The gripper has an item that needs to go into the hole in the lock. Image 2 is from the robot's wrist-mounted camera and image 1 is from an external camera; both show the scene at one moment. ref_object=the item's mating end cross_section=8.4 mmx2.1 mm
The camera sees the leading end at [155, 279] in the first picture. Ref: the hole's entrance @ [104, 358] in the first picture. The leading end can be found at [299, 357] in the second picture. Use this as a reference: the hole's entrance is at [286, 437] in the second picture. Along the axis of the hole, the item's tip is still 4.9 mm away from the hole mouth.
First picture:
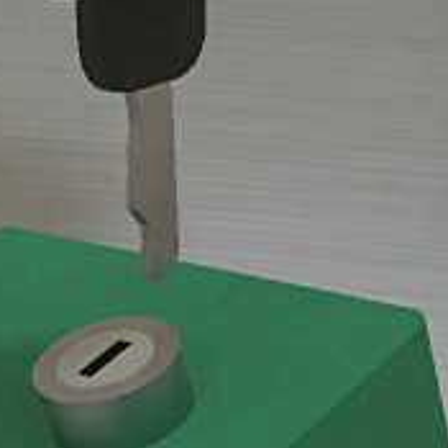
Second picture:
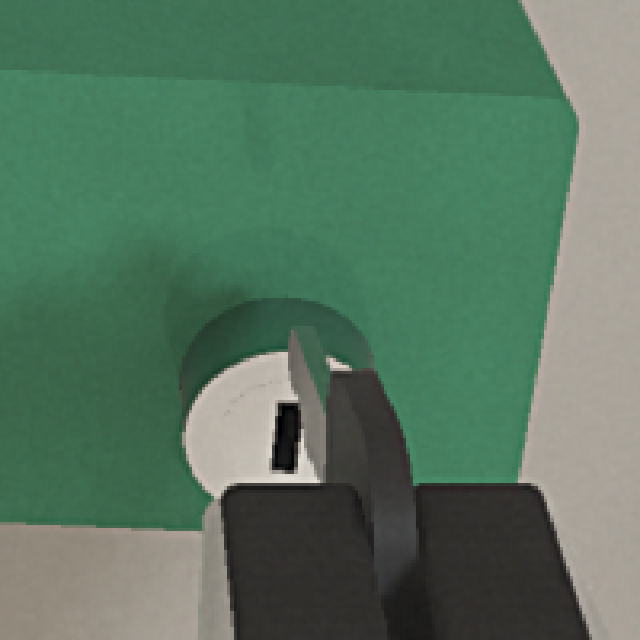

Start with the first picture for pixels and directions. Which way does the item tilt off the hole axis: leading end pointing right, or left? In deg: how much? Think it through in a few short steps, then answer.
Leading end at [155, 279]
30 mm back along its center line: [145, 72]
If it were straight, that would be at [102, 93]
The difference has a component of 49.3 px right
At about 7.37 px/mm, that's 49.3 / 7.37 = 6.7 mm
Its rear end leans asin(6.7 / 30) = 13° that way, so its leading end points left
Answer: 13° left
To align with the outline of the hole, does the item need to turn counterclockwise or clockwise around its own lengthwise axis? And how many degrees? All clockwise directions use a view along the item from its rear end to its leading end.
3° clockwise
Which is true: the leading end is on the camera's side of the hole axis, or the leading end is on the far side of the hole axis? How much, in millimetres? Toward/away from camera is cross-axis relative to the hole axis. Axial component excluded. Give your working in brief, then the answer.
The first picture: leading end at [155, 279], hole at [104, 358]
The second picture: leading end at [299, 357], hole at [286, 437]
Let g be the gap along the axis, d the offset away from the first picture's camera, and s the offset to the right in the first picture
s ≈ 10.2 mm
In the first picture it looks 8.8 mm out along the axis: 0.86 g + 0.51 d - 0.01 s = 8.8
In the second picture it looks -7.3 mm out along the axis: 0.64 g - 0.61 d - 0.47 s = -7.3
Solving: g = 4.9 mm, d = 9.2 mm
Answer: 9.2 mm to the far side
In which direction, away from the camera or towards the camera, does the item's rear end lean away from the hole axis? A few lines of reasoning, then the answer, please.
If it were straight, the item would be seen about 61° from end-on
It's seen about 73° from end-on
Its rear end leans 73 - 61 = 12° away from the camera, so its leading end points towards the camera
Answer: away
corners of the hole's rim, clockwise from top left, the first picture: [76, 374], [118, 339], [133, 343], [90, 378]
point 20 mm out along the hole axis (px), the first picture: [67, 238]
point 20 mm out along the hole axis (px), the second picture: [309, 578]
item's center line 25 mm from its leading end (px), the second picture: [337, 463]
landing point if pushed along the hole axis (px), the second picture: [293, 327]
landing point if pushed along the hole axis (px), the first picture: [163, 307]
